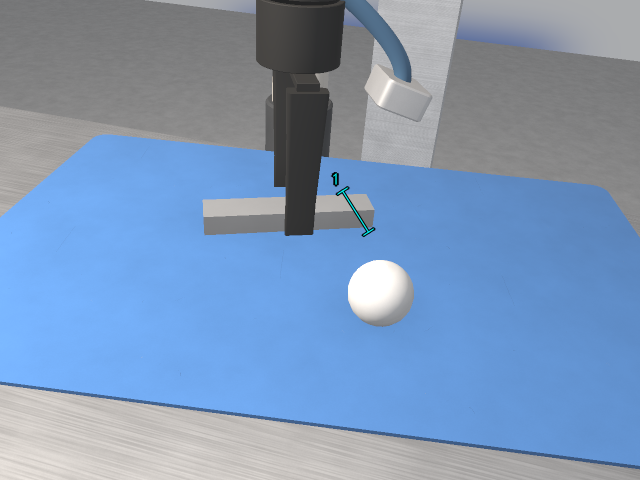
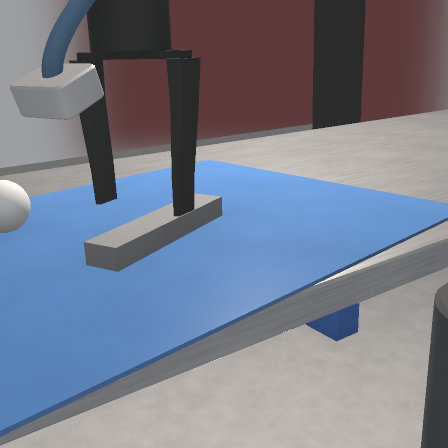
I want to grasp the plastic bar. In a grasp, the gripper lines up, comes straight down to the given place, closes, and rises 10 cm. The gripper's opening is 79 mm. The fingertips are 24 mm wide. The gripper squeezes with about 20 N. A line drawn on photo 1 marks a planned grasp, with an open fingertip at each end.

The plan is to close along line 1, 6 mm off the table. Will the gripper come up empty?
No
